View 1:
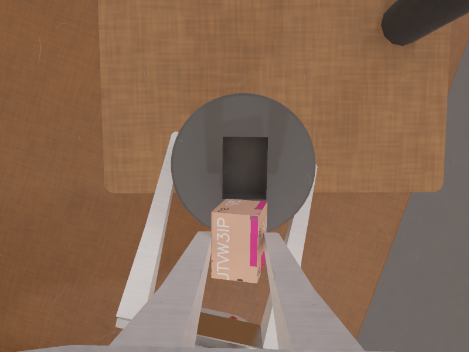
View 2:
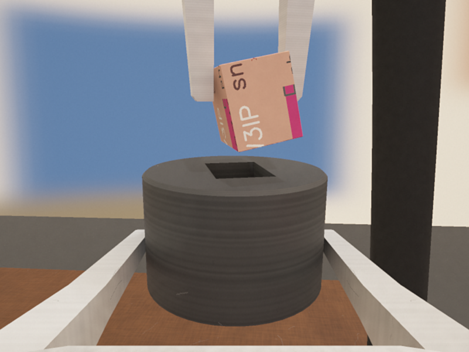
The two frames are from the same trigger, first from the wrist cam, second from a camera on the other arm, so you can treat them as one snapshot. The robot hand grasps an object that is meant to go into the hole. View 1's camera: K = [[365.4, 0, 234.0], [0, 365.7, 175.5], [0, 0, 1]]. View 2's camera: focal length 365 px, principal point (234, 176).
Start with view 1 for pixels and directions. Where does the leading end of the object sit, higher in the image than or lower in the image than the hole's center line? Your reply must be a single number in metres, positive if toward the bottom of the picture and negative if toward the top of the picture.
0.024
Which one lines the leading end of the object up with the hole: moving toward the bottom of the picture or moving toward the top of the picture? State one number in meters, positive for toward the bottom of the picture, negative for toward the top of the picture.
-0.024
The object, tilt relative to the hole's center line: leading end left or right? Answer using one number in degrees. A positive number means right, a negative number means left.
12
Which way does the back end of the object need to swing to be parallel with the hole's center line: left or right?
Right
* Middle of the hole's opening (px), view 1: (244, 168)
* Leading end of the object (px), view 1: (245, 229)
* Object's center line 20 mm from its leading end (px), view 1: (235, 246)
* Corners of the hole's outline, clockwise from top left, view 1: (222, 136), (268, 137), (266, 199), (222, 198)
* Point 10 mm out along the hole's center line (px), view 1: (245, 172)
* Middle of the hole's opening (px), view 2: (237, 169)
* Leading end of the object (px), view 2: (257, 139)
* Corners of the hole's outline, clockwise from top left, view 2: (204, 163), (254, 161), (276, 176), (216, 178)
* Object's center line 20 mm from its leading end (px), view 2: (244, 68)
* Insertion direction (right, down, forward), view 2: [-0.01, 0.98, 0.21]
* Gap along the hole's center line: 0.013 m
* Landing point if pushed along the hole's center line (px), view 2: (256, 184)
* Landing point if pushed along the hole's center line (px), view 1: (245, 220)
